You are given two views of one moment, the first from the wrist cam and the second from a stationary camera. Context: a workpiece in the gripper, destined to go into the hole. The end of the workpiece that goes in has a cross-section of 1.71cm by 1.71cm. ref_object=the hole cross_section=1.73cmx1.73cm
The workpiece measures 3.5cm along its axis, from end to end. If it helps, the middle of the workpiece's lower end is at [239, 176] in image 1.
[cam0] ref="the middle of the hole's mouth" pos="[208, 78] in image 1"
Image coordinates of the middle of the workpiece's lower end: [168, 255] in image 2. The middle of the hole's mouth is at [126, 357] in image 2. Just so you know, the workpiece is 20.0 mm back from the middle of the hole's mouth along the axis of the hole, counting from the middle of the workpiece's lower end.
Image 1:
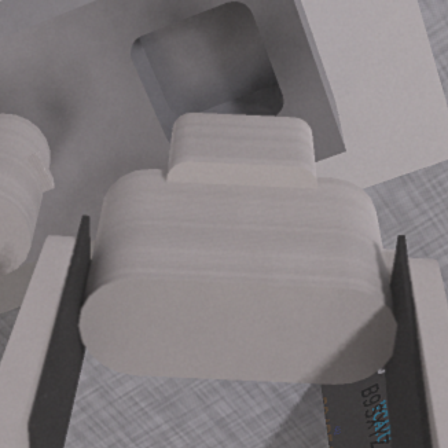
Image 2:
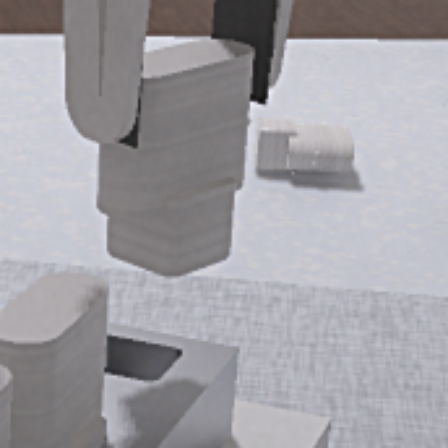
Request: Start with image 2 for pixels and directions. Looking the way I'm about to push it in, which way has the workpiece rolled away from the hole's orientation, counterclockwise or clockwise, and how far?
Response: Clockwise, 24°.

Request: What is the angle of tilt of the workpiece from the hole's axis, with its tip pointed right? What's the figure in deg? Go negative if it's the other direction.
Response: +1

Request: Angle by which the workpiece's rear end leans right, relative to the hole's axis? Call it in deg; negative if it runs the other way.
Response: -1

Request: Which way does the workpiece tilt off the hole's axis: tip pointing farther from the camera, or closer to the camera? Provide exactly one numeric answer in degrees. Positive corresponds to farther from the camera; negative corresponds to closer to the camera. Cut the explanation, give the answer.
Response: +1

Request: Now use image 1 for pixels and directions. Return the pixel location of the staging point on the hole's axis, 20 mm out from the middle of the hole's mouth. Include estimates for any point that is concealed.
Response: [208, 141]

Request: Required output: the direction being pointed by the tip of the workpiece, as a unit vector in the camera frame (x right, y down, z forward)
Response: [0.02, -0.61, 0.80]

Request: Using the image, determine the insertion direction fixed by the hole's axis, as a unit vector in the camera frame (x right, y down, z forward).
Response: [-0.01, -0.61, 0.80]

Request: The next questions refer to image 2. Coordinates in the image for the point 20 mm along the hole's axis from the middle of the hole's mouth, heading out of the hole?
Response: [133, 253]

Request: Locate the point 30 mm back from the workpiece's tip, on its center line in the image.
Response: [177, 88]

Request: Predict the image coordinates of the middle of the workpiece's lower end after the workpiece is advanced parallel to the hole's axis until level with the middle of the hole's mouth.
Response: [160, 359]

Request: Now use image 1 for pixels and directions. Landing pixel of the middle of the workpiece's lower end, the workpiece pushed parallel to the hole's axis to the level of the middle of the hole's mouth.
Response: [236, 111]

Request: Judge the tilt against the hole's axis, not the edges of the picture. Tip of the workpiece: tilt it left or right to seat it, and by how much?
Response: Left by 2°

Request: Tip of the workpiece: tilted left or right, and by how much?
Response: Right by 2°
